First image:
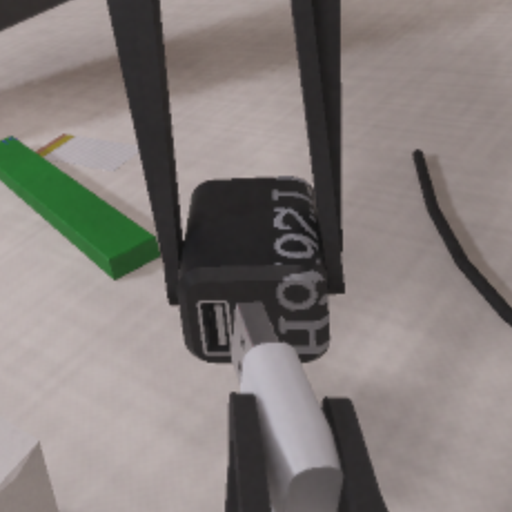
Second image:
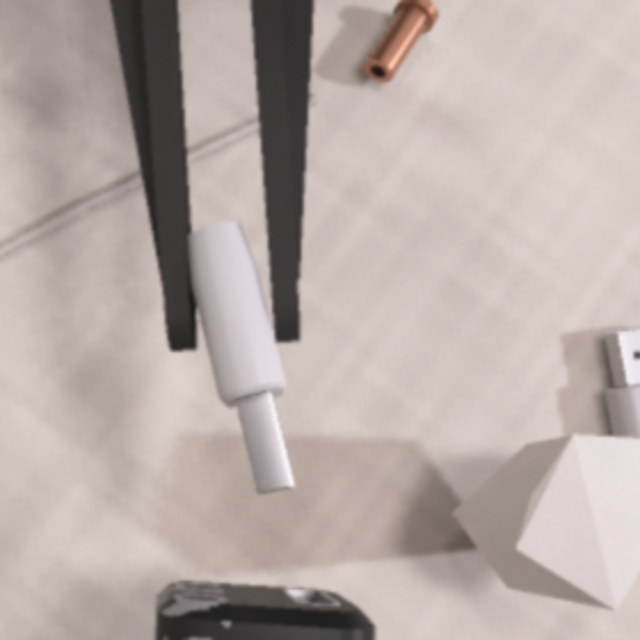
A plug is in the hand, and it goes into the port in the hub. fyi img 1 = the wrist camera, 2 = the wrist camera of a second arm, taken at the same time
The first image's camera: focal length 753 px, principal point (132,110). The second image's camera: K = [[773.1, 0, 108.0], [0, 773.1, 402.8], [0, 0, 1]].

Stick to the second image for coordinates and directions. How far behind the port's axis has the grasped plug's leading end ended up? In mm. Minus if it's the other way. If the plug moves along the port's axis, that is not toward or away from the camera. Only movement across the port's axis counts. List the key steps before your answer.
The second image: tip at (276,489), port at (309,596)
The first image: tip at (246,330), port at (215,328)
Let g be the gap along the axis, d the offset away from the second image's camera, and s the offset to the right in the second image
s ≈ -4.8 mm
In the second image it looks 12.9 mm out along the axis: 0.99 g + 0.14 d = 12.9
In the first image it looks -0.2 mm out along the axis: 0.66 g + 0.75 d - 0.01 s = -0.2
Solving: g = 14.9 mm, d = -13.5 mm
So: -13.5
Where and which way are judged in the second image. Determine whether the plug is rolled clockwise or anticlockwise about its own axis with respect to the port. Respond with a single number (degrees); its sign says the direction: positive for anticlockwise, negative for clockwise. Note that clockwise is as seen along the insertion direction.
-9
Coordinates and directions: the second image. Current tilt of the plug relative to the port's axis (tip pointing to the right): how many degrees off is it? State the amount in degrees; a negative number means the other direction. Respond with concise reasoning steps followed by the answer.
Tip at (276,489)
30 mm back along its center line: (222,266)
If it were straight, that would be at (283,258)
The difference has a component of 61.2 px to the left
At about 7.73 px/mm, that's 61.2 / 7.73 = 7.9 mm
Its tail end leans asin(7.9 / 30) = 15° that way, so its tip points to the right
So: 15
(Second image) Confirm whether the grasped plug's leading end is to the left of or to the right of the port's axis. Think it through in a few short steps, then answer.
Tip at (276,489), port at (309,596)
Gap along the axis ≈ 14.8 mm
Pushed straight in, it lands at (272,608)
Its miss has a component of 37.1 px to the left
Scale that way ≈ 7.75 px/mm
Offset = 37.1 / 7.75 = 4.8 mm
So: left
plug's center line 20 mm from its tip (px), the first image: (281,424)
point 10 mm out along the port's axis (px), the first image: (212,365)
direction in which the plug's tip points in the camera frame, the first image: [-0.12, -0.41, 0.90]
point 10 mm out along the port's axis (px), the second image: (311,524)
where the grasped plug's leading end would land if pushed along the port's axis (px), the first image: (247,275)
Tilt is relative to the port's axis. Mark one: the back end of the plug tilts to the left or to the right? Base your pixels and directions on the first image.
right
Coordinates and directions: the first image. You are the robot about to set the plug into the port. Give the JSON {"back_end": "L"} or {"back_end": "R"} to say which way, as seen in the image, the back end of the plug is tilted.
{"back_end": "R"}
